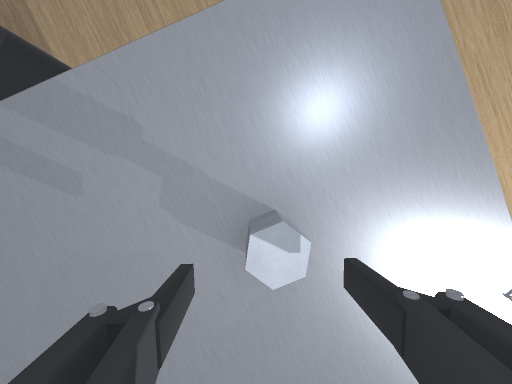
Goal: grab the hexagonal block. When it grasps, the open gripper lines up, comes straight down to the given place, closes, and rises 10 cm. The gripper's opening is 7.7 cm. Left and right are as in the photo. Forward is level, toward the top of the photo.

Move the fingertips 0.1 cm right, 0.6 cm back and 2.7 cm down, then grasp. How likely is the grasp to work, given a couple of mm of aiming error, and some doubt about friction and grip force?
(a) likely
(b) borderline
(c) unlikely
a

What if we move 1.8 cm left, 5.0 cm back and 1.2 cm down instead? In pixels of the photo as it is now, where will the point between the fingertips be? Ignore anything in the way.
[237, 348]

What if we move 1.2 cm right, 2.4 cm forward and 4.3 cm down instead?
[281, 213]

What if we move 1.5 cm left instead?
[240, 276]

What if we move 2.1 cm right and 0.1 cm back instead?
[311, 276]

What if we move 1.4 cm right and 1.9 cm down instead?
[289, 260]

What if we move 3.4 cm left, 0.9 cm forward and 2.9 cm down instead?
[213, 241]

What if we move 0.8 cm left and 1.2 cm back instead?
[254, 297]
